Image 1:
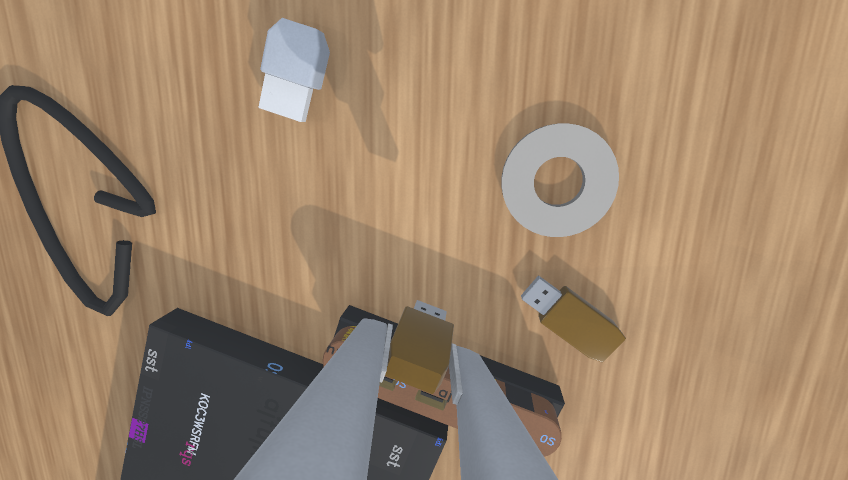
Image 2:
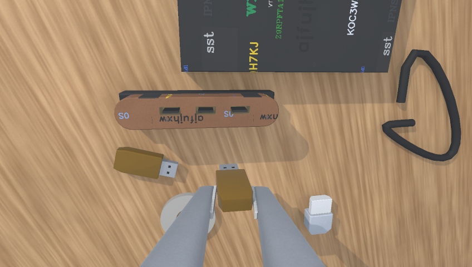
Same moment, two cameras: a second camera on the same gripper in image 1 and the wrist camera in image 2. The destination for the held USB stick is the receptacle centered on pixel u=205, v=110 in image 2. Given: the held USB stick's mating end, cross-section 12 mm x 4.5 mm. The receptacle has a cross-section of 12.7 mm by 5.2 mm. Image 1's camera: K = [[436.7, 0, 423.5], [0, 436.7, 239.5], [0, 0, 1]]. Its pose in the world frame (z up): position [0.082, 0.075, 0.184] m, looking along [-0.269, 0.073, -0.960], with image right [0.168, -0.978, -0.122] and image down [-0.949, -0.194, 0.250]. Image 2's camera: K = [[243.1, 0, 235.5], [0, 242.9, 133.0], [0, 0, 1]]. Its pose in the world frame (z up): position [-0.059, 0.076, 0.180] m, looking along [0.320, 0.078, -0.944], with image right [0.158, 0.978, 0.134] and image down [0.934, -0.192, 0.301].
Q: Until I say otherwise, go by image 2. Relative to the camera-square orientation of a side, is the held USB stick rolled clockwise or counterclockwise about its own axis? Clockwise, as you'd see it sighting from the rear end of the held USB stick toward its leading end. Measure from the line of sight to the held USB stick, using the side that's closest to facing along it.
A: clockwise

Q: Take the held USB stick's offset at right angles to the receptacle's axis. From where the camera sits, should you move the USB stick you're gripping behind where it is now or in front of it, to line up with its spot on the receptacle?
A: In front

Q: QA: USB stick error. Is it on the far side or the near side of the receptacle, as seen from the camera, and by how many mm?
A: Far side, 40 mm

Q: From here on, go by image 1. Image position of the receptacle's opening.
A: [430, 400]

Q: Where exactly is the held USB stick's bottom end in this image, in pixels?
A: [430, 310]

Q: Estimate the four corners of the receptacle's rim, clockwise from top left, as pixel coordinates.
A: [418, 389], [447, 400], [443, 410], [414, 399]

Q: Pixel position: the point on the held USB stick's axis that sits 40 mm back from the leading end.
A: [414, 366]

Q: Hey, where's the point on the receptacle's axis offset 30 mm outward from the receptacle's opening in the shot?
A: [421, 453]

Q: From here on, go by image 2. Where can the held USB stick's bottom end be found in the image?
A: [228, 166]

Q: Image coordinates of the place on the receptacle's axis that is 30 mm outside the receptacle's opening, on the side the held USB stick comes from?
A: [206, 122]

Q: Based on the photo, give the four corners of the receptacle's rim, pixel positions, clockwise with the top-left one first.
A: [195, 106], [215, 106], [216, 114], [195, 114]

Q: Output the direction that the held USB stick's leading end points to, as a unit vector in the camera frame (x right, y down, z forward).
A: [-0.13, -0.30, 0.94]

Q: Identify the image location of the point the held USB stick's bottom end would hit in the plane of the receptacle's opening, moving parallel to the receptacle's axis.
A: [227, 165]

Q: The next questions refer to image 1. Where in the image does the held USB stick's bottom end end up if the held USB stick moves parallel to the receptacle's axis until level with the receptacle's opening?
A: [430, 307]

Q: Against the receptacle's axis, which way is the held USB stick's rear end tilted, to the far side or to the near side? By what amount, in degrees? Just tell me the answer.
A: 0°
